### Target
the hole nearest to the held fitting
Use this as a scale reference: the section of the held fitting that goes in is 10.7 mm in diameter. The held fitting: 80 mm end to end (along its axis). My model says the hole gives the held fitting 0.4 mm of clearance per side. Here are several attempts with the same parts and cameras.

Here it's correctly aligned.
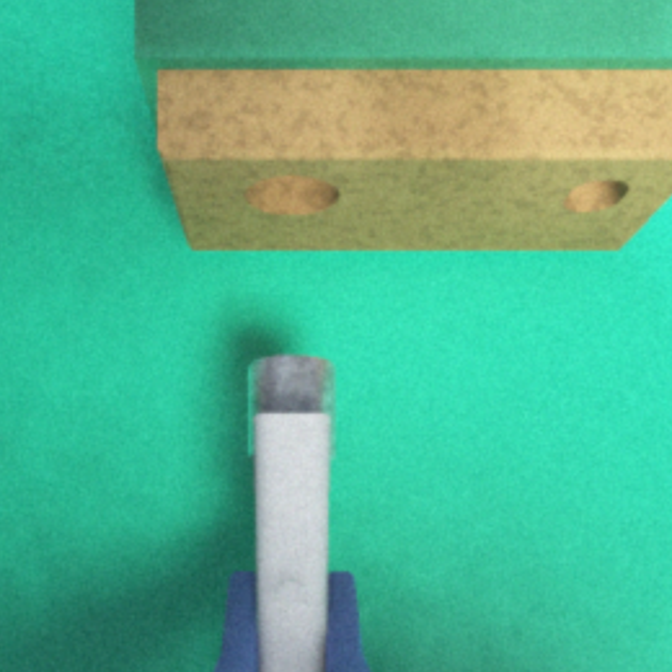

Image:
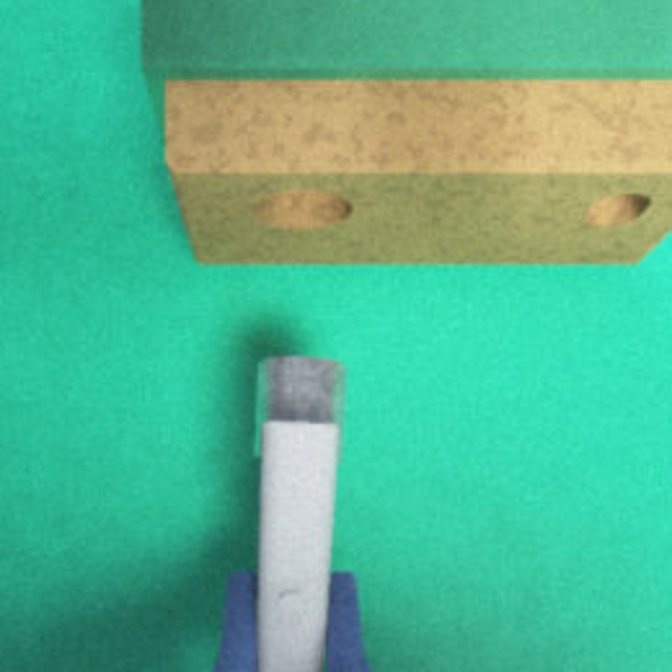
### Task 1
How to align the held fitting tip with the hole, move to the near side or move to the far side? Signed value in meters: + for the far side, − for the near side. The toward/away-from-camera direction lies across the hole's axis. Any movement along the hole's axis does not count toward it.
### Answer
-0.0014
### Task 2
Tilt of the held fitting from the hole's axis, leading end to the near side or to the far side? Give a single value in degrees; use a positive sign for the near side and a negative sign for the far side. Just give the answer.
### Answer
5

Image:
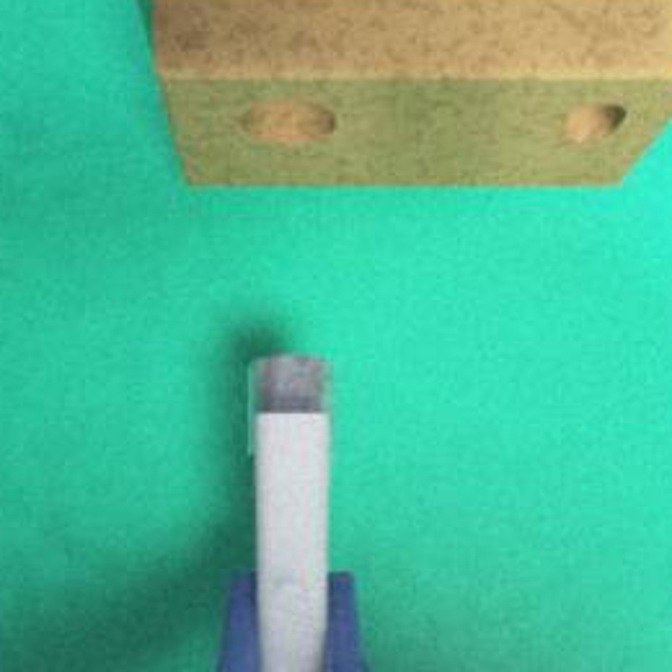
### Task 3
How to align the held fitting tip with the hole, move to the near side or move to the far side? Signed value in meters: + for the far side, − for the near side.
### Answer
0.0001
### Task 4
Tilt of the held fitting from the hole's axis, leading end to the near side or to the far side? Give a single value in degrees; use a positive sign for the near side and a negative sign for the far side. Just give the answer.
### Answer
0
